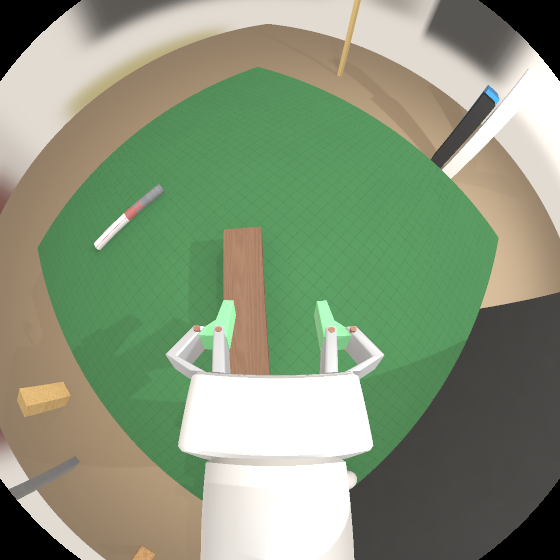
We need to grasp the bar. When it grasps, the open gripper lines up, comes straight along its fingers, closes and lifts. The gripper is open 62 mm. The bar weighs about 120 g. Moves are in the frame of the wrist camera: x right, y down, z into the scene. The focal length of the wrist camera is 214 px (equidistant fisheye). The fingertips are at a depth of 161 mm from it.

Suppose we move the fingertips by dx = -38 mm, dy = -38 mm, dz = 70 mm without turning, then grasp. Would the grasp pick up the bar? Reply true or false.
true

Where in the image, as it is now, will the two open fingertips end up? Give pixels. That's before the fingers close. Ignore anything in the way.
(215, 265) and (270, 265)

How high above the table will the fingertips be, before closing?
20 mm

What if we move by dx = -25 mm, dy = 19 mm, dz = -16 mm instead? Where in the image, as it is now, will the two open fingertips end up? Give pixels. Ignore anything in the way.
(198, 335) and (282, 337)

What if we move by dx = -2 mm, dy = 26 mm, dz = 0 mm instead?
(233, 340) and (312, 341)

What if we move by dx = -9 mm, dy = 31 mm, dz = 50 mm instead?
(237, 331) and (298, 331)

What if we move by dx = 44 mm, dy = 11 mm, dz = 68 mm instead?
(288, 310) and (343, 309)

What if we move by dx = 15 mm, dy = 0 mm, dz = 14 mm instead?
(255, 306) and (329, 306)

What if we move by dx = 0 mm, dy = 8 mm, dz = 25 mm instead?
(240, 313) and (310, 313)

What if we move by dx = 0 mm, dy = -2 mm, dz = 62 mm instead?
(246, 298) and (305, 298)

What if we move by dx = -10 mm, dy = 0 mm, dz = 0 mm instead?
(222, 307) and (302, 308)
